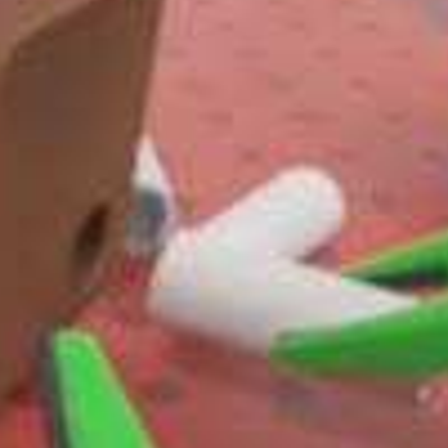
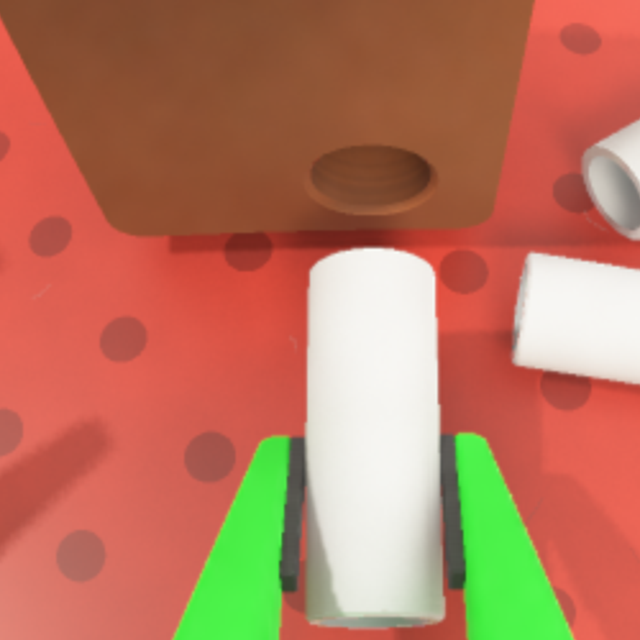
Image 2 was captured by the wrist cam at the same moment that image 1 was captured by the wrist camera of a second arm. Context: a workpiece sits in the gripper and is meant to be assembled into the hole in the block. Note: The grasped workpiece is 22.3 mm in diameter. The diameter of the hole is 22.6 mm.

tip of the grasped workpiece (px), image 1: (168, 276)
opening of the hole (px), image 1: (89, 251)
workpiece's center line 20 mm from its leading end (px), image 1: (251, 303)
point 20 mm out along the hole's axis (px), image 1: (168, 276)
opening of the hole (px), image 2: (370, 182)
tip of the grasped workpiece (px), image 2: (371, 277)
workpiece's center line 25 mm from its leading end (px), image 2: (372, 411)
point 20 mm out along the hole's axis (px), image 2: (371, 277)
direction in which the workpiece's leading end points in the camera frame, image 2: [-0.02, -0.97, 0.26]
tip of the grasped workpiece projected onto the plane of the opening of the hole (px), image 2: (371, 182)
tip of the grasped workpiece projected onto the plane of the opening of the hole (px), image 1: (90, 251)
